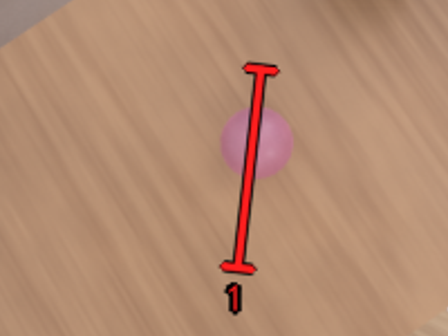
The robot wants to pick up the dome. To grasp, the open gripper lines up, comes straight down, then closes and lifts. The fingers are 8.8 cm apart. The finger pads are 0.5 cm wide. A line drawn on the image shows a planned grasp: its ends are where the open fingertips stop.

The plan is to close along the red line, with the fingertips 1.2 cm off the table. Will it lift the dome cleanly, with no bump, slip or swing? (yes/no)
no
